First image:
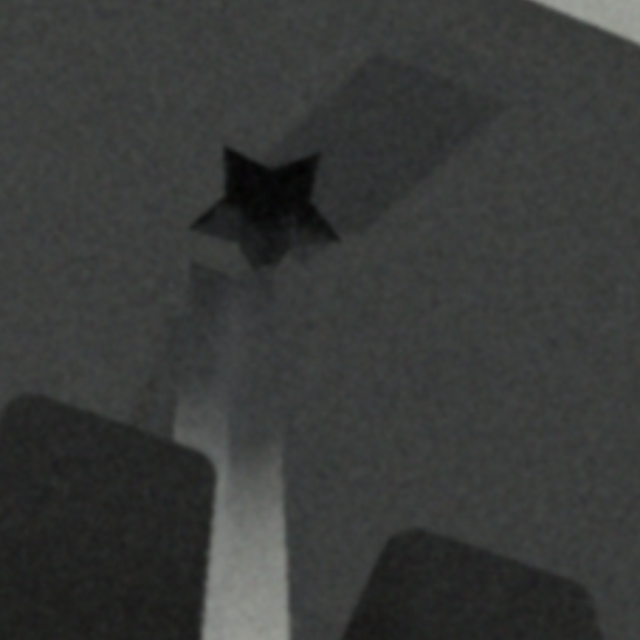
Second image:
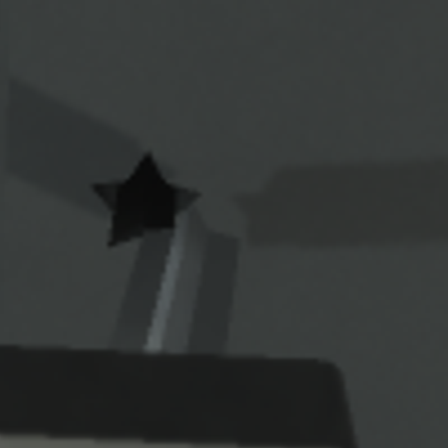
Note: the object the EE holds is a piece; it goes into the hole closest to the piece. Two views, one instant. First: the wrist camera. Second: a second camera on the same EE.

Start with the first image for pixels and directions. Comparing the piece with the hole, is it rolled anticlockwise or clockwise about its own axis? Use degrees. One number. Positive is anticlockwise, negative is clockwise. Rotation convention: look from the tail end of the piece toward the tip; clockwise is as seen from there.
2

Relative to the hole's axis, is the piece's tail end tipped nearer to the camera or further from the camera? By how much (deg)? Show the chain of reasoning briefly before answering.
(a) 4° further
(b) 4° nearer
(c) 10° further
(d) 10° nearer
Tip at [229, 312]
30 mm back along its center line: [223, 550]
If it were straight, that would be at [203, 591]
The difference has a component of 41.5 px nearer to the camera
At about 19.89 px/mm, that's 41.5 / 19.89 = 2.1 mm
Its tail end leans asin(2.1 / 30) = 4° that way, so its tip points further from the camera
Final answer: b

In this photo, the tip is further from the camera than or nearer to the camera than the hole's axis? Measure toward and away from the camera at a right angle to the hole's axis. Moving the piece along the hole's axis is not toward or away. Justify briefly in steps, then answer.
The first image: tip at [229, 312], hole at [266, 211]
The second image: tip at [191, 248], hole at [145, 206]
Let g be the gap along the axis, d the offset away from the first image's camera, and s the offset to the right in the first image
s ≈ -1.8 mm
In the first image it looks 6.1 mm out along the axis: 0.36 g + 0.93 d + 0.02 s = 6.1
In the second image it looks 3.0 mm out along the axis: 0.37 g - 0.33 d - 0.87 s = 3.0
Solving: g = 7.3 mm, d = 3.8 mm
Final answer: Further

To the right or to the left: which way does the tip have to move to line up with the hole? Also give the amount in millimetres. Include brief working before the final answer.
Tip at [229, 312], hole at [266, 211]
Gap along the axis ≈ 7.3 mm
Pushed straight in, it lands at [234, 265]
Its miss has a component of 28.5 px to the left
Scale that way ≈ 15.96 px/mm
Offset = 28.5 / 15.96 = 1.8 mm
Final answer: Right, 1.8 mm

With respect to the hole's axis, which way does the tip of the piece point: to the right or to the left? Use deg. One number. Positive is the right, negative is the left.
-1

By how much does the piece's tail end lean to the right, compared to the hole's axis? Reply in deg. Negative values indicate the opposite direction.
1
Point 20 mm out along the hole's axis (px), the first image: [259, 348]
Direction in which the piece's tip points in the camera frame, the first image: [0.01, -0.25, 0.97]
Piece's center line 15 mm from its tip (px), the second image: [174, 330]
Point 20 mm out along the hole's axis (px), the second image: [133, 307]
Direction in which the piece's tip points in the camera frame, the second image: [0.11, -0.31, 0.94]
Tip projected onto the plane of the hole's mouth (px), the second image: [192, 215]
